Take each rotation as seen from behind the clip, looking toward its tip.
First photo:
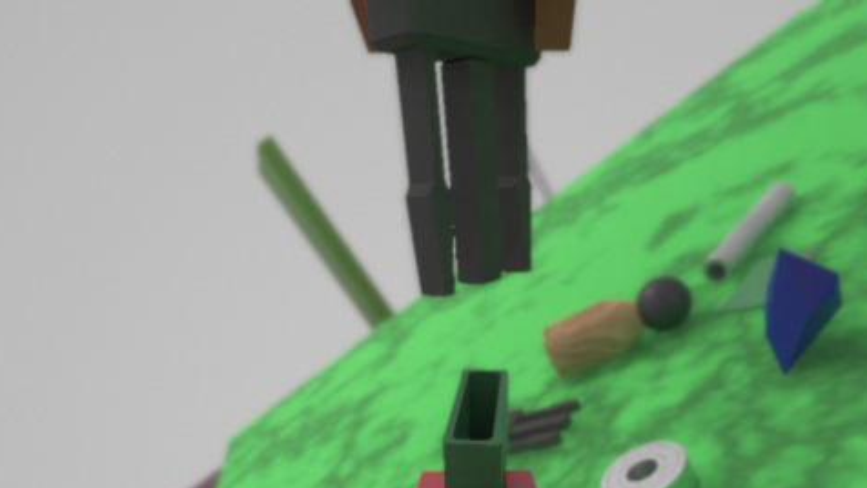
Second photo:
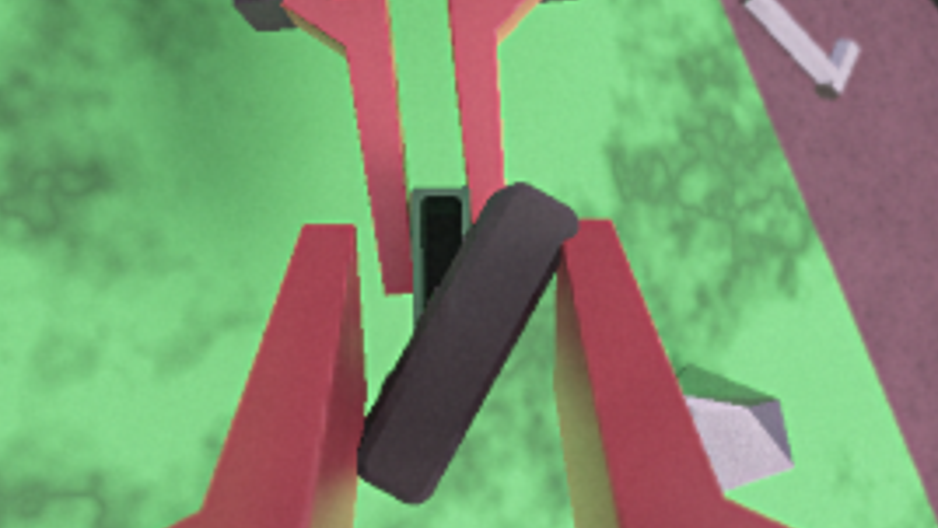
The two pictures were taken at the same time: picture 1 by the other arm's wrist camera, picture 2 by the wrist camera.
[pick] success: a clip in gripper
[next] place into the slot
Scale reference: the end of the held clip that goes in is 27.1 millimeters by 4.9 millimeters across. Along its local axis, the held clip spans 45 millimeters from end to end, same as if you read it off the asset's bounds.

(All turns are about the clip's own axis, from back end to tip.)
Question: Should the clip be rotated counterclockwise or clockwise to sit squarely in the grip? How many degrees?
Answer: counterclockwise, 31 degrees
